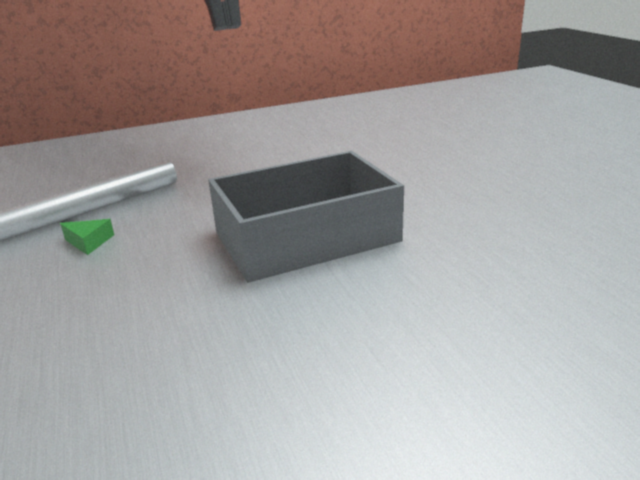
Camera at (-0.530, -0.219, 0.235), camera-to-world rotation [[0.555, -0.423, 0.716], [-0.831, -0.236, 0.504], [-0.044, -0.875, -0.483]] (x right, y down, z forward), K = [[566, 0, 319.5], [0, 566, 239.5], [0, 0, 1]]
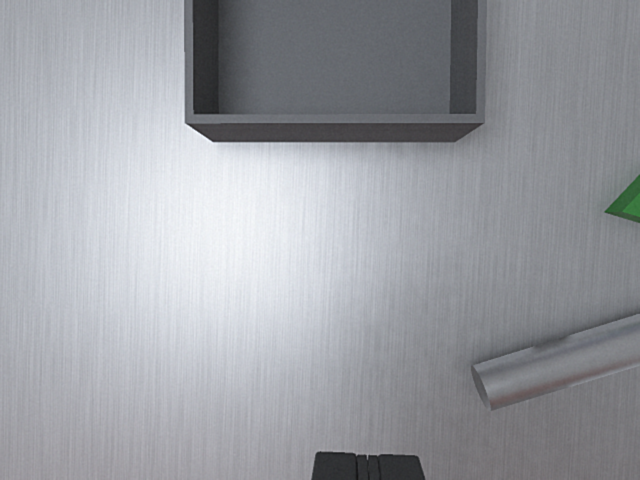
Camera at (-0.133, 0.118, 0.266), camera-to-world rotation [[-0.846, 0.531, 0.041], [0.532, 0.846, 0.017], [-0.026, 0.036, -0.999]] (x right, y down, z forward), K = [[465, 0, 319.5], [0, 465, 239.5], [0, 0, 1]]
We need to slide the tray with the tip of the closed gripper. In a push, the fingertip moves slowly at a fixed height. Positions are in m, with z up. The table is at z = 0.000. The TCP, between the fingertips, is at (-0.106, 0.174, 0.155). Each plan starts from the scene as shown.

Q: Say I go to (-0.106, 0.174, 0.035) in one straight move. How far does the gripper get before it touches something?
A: All the way

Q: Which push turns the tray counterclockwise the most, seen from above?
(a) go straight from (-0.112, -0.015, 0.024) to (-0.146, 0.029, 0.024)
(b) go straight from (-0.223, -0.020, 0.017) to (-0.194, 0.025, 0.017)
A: (a)

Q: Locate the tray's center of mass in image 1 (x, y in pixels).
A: (305, 216)

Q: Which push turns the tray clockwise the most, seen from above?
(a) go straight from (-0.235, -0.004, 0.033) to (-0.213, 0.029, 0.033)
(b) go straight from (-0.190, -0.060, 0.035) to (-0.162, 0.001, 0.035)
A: (a)

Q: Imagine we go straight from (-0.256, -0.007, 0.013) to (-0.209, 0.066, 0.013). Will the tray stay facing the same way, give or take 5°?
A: No.

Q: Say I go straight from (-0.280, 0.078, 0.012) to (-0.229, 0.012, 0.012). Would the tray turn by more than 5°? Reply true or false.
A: true
